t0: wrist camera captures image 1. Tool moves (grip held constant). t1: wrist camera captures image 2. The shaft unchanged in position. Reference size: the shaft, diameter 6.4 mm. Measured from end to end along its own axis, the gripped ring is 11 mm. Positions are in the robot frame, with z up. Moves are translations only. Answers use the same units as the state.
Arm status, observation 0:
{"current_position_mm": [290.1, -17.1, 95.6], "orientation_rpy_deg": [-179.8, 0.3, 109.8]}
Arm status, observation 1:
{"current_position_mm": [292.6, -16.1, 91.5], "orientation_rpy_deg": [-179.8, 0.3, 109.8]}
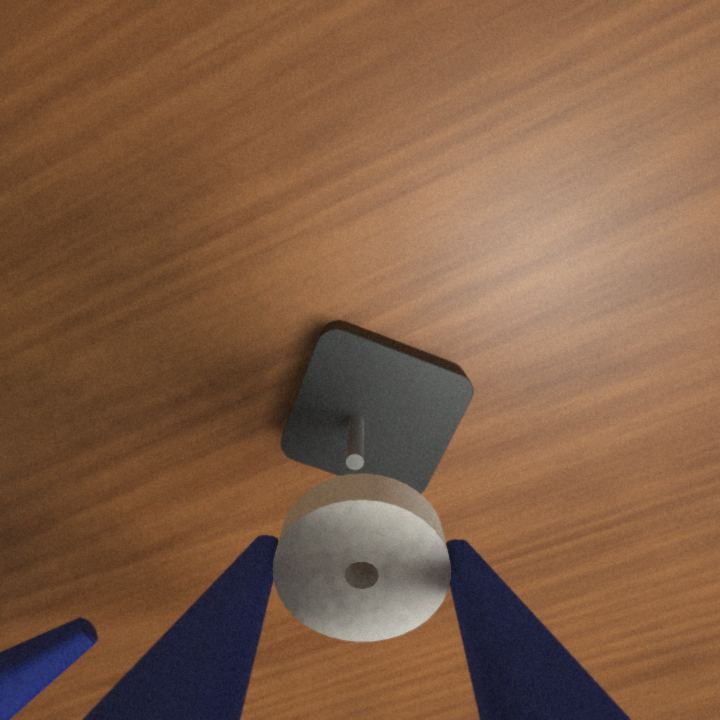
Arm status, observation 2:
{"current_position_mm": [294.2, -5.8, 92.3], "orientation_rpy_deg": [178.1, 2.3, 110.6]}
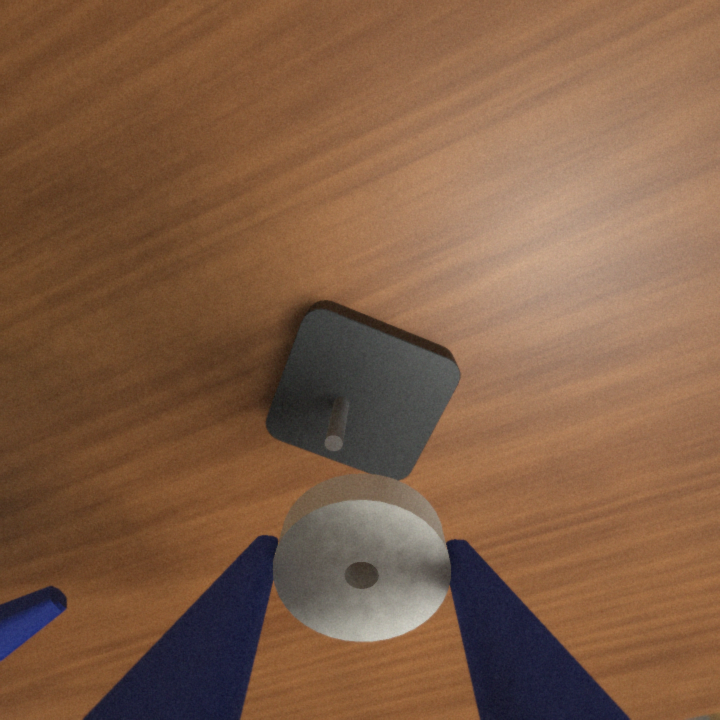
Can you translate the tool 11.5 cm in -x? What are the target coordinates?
[179.2, -5.8, 92.3]
